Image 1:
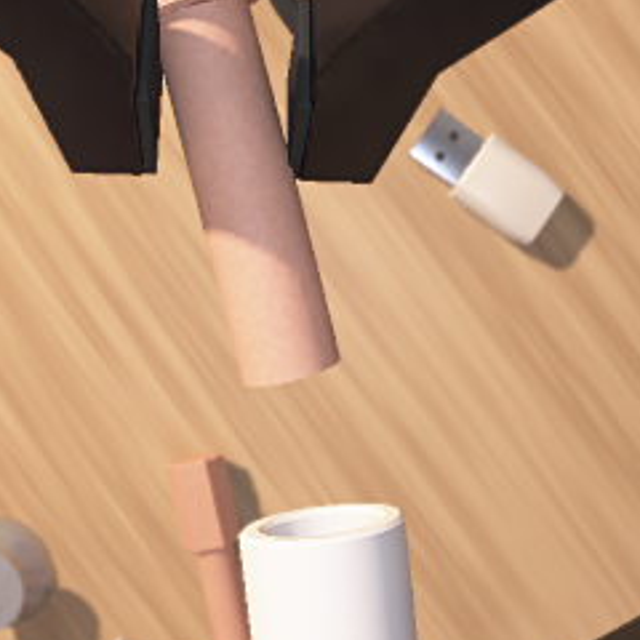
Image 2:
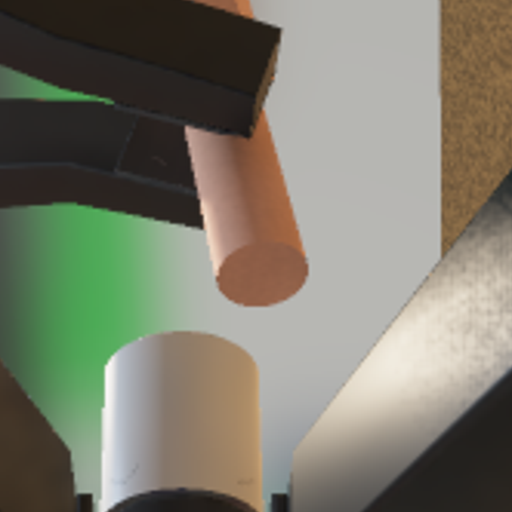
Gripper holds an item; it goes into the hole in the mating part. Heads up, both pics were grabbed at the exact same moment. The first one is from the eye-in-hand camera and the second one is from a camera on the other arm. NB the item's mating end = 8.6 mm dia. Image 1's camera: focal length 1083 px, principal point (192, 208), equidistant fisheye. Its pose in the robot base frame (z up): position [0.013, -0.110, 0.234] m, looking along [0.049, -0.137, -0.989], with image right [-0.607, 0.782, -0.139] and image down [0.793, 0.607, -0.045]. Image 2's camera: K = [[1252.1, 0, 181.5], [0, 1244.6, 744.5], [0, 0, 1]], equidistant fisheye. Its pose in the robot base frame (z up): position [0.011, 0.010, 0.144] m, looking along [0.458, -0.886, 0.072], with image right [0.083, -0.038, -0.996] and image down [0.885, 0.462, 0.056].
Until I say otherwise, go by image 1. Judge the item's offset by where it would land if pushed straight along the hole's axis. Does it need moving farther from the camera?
No.

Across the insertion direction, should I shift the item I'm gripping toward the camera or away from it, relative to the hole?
I should shift it toward the camera.

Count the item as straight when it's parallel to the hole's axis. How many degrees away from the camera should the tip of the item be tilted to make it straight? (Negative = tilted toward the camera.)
-7°

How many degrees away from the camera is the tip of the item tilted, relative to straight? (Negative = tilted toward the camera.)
7°
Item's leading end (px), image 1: (292, 370)
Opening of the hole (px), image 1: (321, 521)
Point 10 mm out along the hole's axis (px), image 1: (306, 397)
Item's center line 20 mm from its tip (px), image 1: (233, 142)
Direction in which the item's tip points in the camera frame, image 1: [0.25, 0.97, 0.02]
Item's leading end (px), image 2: (262, 275)
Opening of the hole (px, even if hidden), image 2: (181, 372)
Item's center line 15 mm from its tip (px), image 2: (238, 175)
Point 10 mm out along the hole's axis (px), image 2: (181, 284)
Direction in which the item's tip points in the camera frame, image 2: [0.12, 0.90, -0.42]
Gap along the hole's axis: 12 mm
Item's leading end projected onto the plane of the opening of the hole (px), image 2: (267, 377)
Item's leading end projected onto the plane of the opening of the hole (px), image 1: (308, 505)

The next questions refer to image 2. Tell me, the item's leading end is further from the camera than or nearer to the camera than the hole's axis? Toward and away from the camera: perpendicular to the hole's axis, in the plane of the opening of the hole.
Further

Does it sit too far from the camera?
Yes.
